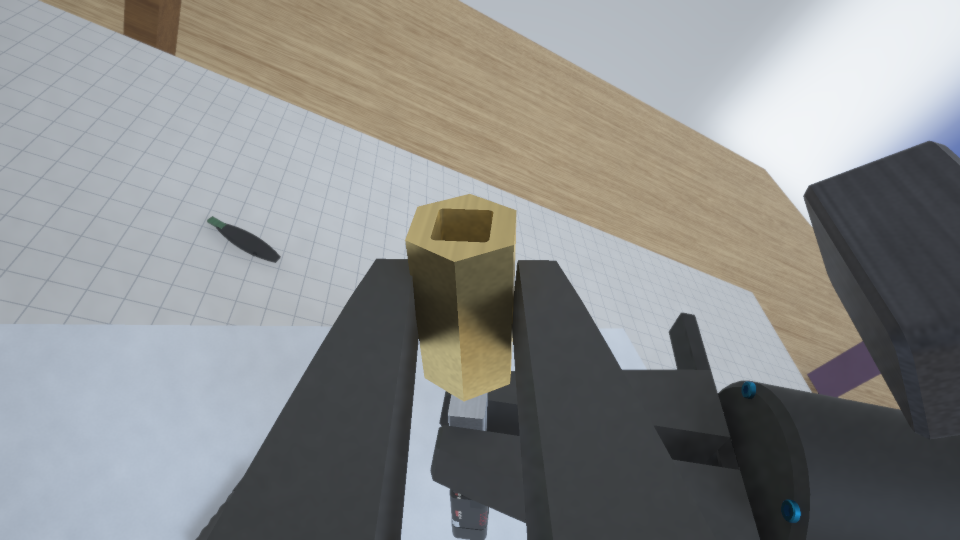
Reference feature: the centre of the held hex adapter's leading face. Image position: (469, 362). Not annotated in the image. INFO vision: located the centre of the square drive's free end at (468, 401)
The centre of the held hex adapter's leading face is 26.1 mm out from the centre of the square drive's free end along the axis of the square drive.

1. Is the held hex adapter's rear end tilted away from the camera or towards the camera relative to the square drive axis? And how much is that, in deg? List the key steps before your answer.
Leading end at (469, 362)
30 mm back along its center line: (464, 253)
If it were straight, that would be at (468, 258)
The difference has a component of 5.1 px away from the camera
At about 3.59 px/mm, that's 5.1 / 3.59 = 1.4 mm
Its rear end leans asin(1.4 / 30) = 3° that way, so its leading end points towards the camera
Answer: away, 3°
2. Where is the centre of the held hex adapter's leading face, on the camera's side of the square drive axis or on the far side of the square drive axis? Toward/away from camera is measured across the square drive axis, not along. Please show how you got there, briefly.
Leading end at (469, 362), square drive at (468, 401)
Gap along the axis ≈ 26.1 mm
Pushed straight on, it lands at (470, 426)
Its miss has a component of 25.4 px towards the camera
Scale that way ≈ 3.4 px/mm
Offset = 25.4 / 3.4 = 7.5 mm
Answer: camera's side
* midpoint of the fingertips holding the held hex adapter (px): (466, 289)
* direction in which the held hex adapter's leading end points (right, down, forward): [0.02, 0.78, 0.63]
